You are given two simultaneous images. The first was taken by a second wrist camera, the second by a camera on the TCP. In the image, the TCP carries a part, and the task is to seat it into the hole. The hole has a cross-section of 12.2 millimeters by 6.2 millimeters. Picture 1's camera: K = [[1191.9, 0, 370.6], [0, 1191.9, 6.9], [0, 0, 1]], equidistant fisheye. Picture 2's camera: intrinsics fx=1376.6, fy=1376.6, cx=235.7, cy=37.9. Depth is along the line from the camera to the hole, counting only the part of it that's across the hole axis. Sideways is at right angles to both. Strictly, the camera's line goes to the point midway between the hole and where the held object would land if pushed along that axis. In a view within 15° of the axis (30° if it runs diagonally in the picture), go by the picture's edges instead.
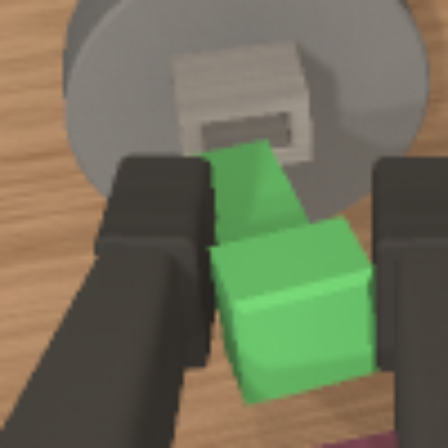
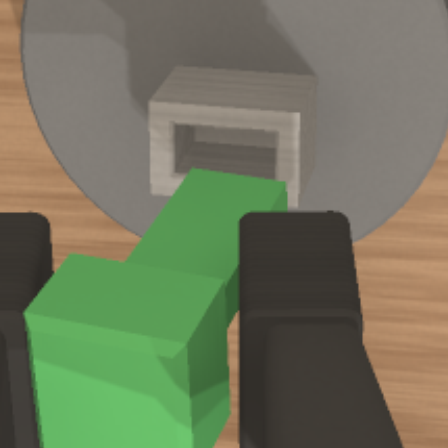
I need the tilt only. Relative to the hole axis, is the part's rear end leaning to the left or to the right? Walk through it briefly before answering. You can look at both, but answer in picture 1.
Tip at (228, 164)
30 mm back along its center line: (292, 305)
If it were straight, that would be at (263, 335)
The difference has a component of 34.8 px to the right
At about 8.85 px/mm, that's 34.8 / 8.85 = 3.9 mm
Its rear end leans asin(3.9 / 30) = 7° that way, so its tip points to the left
Final answer: Right
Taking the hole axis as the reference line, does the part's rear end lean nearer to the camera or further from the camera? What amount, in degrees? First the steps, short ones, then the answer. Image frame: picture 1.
Tip at (228, 164)
30 mm back along its center line: (292, 305)
If it were straight, that would be at (263, 335)
The difference has a component of 19.9 px nearer to the camera
At about 5.68 px/mm, that's 19.9 / 5.68 = 3.5 mm
Its rear end leans asin(3.5 / 30) = 7° that way, so its tip points further from the camera
Final answer: 7° nearer
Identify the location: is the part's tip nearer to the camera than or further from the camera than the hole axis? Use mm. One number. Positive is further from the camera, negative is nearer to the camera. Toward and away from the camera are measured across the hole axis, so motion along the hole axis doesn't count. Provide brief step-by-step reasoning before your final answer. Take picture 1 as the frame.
Picture 1: tip at (228, 164), hole at (246, 137)
Picture 2: tip at (239, 194), hole at (223, 154)
Let g be the gap along the axis, d the offset away from picture 1's camera, and s the offset to the right in picture 1
s ≈ -3.2 mm
In picture 1 it looks 3.0 mm out along the axis: 0.65 g + 0.76 d + 0.01 s = 3.0
In picture 2 it looks 3.0 mm out along the axis: 0.44 g - 0.76 d + 0.48 s = 3.0
Solving: g = 6.9 mm, d = -1.9 mm
Final answer: -1.9
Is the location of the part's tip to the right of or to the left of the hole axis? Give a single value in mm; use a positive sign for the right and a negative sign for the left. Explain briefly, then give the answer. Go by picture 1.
Tip at (228, 164), hole at (246, 137)
Gap along the axis ≈ 6.9 mm
Pushed straight in, it lands at (221, 131)
Its miss has a component of 23.6 px to the left
Scale that way ≈ 7.28 px/mm
Offset = 23.6 / 7.28 = 3.2 mm
Final answer: -3.2
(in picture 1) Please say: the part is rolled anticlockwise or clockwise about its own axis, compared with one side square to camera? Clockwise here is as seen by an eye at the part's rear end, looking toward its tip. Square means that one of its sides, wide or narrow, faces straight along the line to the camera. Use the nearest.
Clockwise
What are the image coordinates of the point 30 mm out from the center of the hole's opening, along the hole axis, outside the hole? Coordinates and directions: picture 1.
(283, 297)
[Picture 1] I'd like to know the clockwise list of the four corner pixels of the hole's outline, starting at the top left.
(201, 125), (289, 113), (291, 148), (205, 160)
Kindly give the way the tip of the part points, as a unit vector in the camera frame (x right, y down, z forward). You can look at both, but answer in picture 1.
[-0.34, -0.42, 0.84]
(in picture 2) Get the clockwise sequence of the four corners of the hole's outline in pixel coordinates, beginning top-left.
(172, 125), (275, 133), (274, 183), (173, 174)
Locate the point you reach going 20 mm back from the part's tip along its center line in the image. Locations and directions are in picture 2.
(174, 297)
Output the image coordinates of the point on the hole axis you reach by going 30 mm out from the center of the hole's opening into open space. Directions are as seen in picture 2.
(154, 273)
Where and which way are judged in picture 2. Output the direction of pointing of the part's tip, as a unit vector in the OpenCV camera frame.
[0.33, -0.41, 0.85]
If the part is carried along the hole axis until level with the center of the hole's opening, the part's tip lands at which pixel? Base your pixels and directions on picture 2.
(252, 170)
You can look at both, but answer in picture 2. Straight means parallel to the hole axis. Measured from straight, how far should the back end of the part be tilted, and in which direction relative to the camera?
10°, toward the camera
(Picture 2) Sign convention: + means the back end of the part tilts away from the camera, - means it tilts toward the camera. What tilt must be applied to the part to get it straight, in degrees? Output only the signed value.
-10
